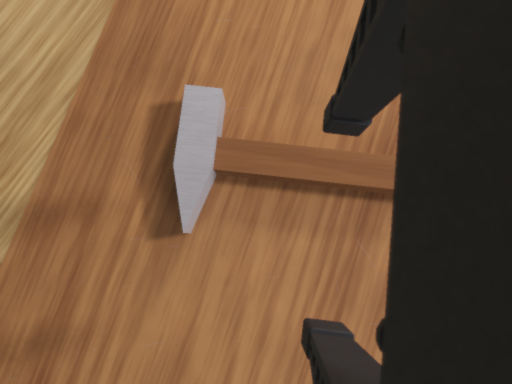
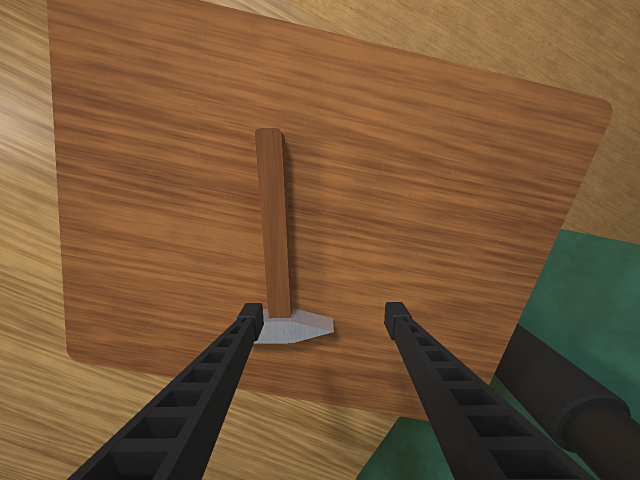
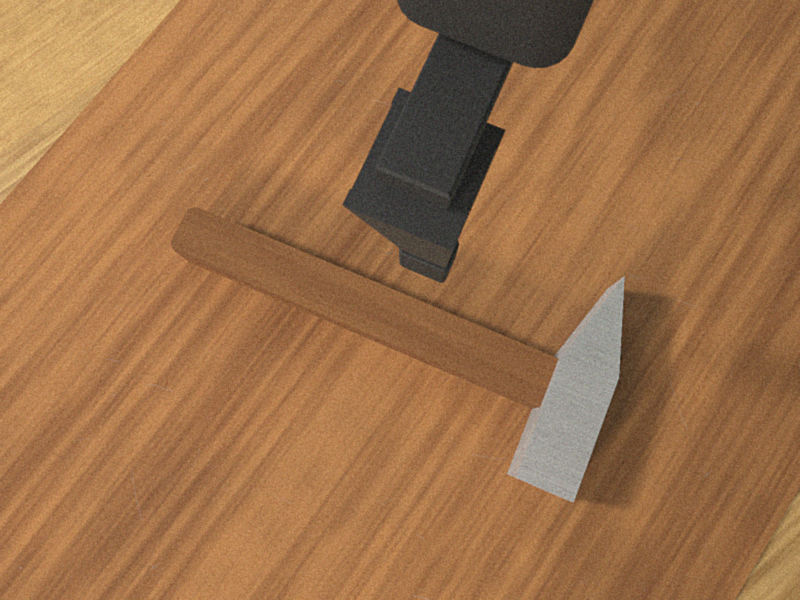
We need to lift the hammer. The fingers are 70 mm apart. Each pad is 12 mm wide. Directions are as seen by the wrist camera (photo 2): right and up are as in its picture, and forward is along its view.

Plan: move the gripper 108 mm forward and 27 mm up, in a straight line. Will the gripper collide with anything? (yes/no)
yes
